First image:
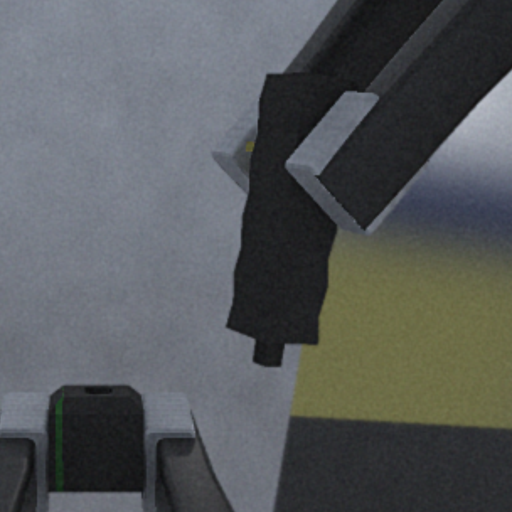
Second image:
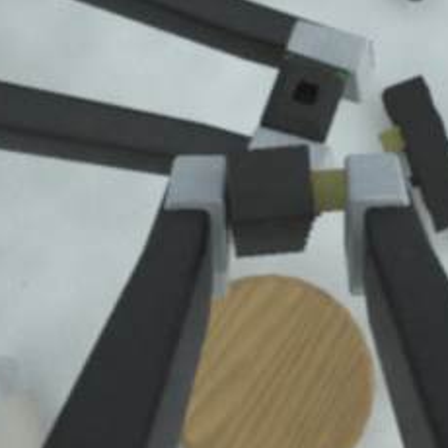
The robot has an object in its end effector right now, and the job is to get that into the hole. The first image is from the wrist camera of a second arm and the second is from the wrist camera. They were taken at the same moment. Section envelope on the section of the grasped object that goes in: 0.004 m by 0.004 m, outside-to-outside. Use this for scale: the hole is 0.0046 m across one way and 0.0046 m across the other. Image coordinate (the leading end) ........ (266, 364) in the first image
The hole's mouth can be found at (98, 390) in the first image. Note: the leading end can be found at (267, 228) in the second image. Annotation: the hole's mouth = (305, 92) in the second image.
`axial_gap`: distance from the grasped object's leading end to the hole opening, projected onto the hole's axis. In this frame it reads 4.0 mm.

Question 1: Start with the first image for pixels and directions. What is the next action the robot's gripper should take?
Swing the object's back end 7° to the left, pivoting on its leading end. Turn it 25° clockwise, as seen from its back end. Move the object 28.7 mm to the left and 4.8 mm nearer to the camera. Then push it straight in.
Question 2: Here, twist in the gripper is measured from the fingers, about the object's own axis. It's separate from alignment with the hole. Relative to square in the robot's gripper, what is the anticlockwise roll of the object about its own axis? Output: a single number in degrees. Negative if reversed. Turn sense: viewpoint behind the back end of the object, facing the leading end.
4
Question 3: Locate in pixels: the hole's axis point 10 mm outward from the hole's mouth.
(98, 332)
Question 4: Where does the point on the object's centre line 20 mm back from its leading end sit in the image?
(284, 249)
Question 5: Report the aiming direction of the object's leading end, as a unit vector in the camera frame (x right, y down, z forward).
[-0.12, 0.98, 0.17]
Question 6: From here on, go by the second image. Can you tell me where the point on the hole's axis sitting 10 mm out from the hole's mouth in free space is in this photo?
(309, 73)
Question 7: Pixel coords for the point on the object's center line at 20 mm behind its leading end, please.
(268, 211)
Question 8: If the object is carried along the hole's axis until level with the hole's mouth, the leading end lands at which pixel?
(266, 233)
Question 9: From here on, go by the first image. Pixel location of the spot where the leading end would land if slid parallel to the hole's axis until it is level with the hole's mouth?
(265, 387)
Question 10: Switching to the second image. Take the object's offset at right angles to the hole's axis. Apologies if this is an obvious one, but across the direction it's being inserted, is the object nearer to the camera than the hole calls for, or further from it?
nearer
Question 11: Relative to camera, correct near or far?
Far
